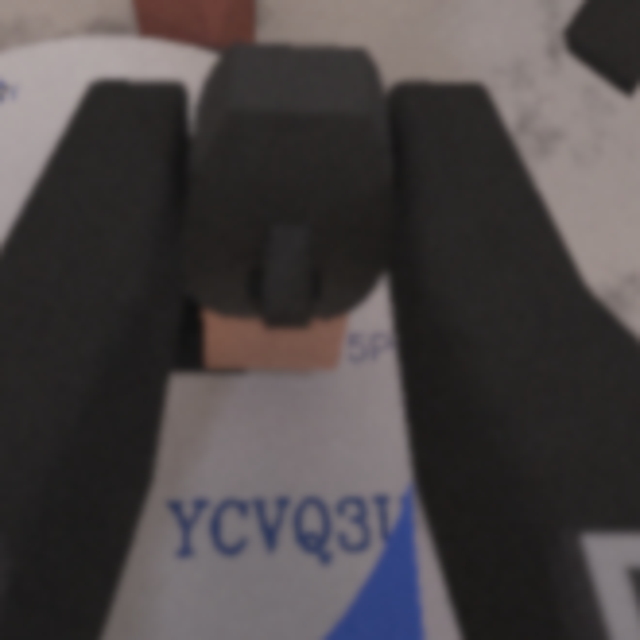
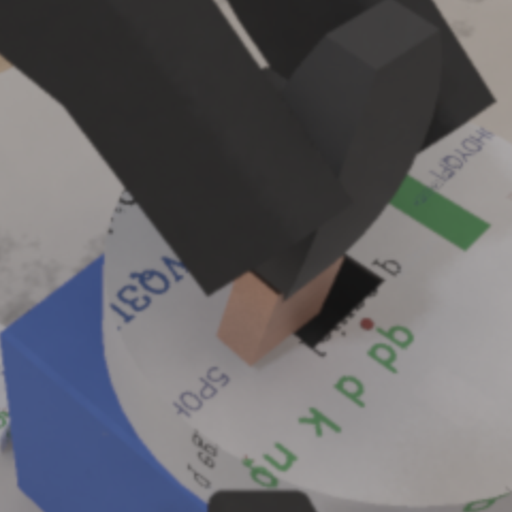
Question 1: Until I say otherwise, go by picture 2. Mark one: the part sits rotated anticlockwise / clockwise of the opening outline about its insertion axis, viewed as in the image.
clockwise
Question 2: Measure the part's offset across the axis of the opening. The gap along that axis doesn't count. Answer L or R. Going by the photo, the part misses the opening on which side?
L
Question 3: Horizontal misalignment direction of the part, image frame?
left
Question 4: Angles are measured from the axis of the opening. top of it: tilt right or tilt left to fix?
left
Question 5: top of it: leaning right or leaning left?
right
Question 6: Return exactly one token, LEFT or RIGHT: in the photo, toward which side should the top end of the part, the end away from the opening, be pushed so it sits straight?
LEFT
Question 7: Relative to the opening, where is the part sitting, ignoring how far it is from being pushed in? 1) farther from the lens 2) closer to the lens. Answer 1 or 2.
2
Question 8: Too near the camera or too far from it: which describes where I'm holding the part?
Too near the camera.
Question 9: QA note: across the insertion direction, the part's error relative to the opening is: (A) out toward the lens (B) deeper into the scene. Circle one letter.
A
